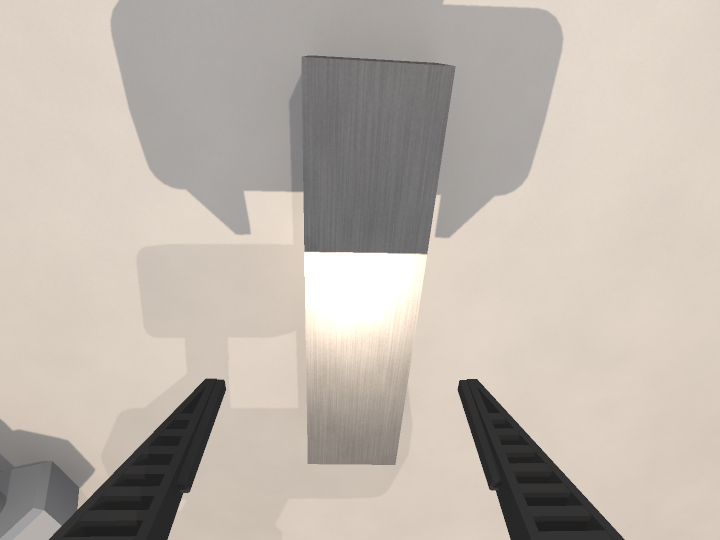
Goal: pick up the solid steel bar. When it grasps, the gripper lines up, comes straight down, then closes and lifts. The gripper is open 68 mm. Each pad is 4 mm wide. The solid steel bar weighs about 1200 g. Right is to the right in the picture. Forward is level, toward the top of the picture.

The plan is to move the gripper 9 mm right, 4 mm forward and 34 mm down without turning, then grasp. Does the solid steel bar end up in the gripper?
Yes.

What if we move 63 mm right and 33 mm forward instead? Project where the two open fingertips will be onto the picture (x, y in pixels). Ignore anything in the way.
[454, 282] and [714, 285]
